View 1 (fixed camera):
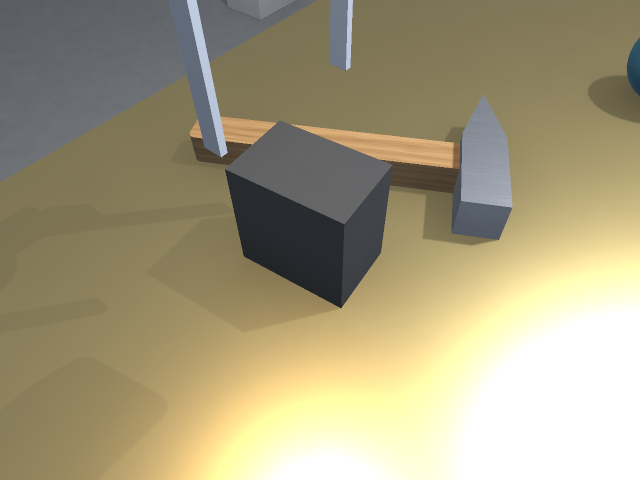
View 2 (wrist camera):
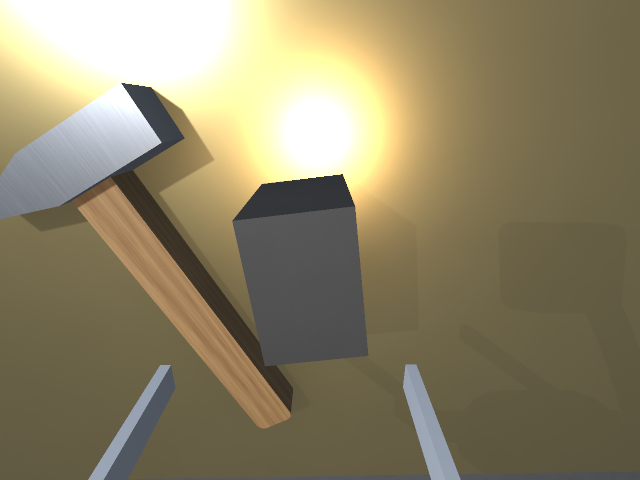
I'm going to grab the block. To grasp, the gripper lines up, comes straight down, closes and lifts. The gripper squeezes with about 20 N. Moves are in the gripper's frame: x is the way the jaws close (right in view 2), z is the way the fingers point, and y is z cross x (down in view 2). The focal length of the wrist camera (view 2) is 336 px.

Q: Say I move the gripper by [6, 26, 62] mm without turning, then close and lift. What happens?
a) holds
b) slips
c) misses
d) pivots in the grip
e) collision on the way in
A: c

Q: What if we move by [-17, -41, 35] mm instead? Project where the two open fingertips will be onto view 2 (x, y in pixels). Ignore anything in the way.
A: [149, 220] and [345, 220]

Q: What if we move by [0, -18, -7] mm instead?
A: [153, 342] and [415, 341]

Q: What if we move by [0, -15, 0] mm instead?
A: [166, 335] and [407, 334]

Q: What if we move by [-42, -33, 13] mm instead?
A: [46, 265] and [274, 264]
